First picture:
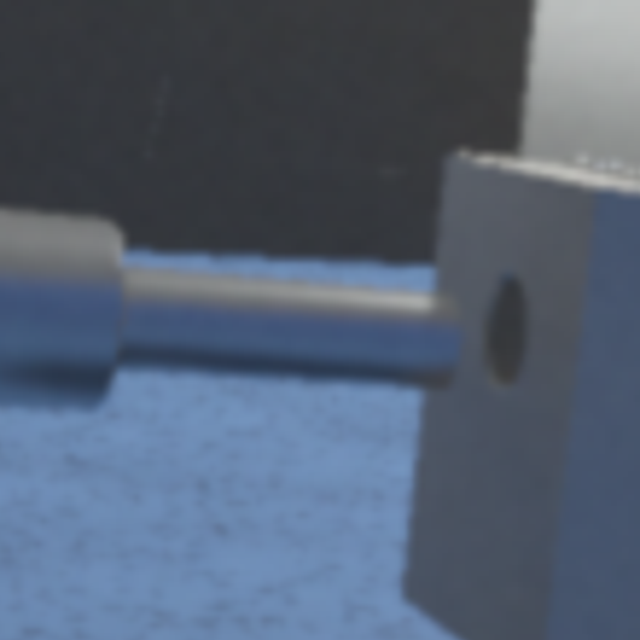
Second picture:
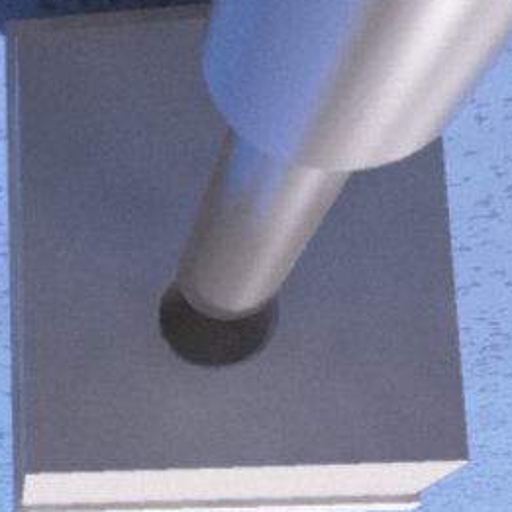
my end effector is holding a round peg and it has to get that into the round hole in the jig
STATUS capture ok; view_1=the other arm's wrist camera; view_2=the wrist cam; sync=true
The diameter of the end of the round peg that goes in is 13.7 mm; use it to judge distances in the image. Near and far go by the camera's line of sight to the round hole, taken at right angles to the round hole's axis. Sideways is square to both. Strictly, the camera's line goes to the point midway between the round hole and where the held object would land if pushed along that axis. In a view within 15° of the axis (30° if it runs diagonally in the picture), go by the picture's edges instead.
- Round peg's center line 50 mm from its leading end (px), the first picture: [56, 313]
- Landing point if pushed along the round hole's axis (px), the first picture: [503, 346]
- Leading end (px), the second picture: [229, 271]

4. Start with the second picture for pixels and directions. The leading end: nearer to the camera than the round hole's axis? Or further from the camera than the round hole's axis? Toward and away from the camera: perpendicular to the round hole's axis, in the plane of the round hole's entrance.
Further

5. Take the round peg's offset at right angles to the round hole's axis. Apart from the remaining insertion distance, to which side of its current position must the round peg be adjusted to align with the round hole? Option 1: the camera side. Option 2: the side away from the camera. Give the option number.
1
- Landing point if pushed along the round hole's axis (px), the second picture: [215, 298]
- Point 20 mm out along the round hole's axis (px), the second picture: [251, 244]
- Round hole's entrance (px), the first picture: [504, 332]

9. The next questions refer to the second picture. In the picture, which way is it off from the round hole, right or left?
left

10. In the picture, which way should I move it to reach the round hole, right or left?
right

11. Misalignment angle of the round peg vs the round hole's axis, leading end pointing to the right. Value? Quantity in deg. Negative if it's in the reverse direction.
0
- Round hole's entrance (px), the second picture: [216, 311]
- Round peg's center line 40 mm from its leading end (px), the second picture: [323, 79]
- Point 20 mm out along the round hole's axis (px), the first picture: [362, 321]
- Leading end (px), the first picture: [443, 341]
